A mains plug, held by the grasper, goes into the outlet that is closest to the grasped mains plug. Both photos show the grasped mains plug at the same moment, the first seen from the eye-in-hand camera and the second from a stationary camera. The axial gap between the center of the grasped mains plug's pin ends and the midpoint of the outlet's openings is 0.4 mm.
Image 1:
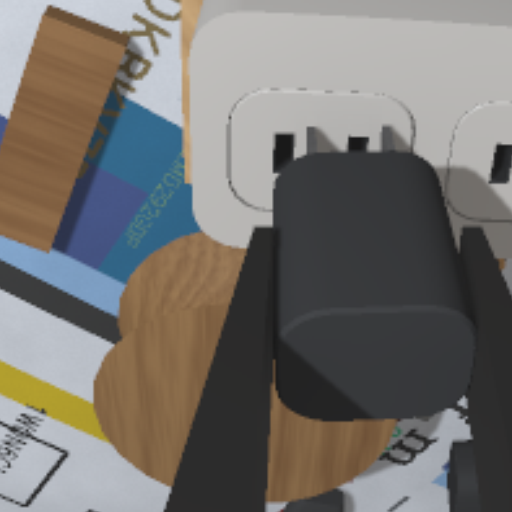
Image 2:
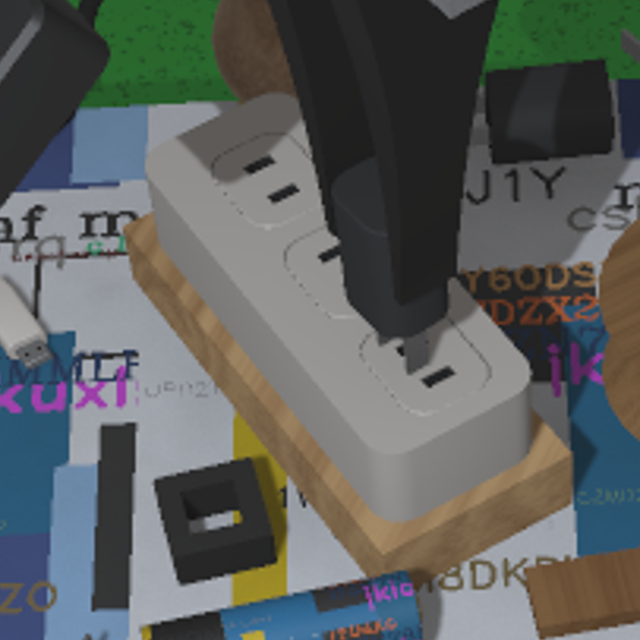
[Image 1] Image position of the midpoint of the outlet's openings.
x=320, y=155
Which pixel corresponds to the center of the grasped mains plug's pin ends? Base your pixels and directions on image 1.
x=348, y=140
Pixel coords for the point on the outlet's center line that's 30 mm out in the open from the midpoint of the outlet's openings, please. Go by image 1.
x=319, y=265
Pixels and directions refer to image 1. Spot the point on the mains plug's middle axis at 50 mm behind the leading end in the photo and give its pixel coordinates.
x=373, y=346
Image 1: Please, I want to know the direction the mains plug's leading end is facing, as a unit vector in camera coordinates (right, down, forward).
[-0.04, -0.57, 0.82]
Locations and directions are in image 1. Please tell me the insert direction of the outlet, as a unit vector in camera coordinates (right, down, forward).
[0.00, -0.57, 0.82]
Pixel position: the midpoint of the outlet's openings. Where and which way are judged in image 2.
x=425, y=360
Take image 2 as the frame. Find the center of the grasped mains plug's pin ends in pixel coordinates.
x=403, y=354
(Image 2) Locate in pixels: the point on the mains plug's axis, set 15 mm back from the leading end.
x=398, y=312
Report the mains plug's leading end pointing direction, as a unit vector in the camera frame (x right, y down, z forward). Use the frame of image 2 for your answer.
[0.07, 0.52, 0.85]
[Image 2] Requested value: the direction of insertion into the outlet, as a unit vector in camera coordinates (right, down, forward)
[0.05, 0.49, 0.87]
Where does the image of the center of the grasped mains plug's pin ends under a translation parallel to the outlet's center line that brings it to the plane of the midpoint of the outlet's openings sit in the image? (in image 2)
x=403, y=355
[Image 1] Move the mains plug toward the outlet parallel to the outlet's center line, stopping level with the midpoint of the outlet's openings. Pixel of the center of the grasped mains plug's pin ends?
x=348, y=139
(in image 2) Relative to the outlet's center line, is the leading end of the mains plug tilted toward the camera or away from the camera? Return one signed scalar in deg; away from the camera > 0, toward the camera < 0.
-2.0
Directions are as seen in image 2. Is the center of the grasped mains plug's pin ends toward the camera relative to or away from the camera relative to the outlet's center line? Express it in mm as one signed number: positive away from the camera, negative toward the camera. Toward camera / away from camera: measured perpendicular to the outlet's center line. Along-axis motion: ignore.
2.3
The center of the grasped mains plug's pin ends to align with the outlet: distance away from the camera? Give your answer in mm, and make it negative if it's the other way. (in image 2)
-2.3
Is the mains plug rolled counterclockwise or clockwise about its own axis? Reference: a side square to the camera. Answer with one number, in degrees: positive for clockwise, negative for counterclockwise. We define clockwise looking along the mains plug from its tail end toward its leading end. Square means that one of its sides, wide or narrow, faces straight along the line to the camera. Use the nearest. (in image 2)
-30.3
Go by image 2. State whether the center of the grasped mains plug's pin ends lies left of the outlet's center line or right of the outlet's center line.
Left
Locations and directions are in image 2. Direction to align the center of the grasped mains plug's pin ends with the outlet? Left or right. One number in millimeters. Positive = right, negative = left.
5.3
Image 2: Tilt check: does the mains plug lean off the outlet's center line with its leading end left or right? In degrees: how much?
Right, 1.4 deg
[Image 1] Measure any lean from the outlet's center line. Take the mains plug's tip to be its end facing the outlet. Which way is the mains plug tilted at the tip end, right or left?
Left
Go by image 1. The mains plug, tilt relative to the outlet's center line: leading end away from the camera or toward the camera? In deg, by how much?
0.0 deg
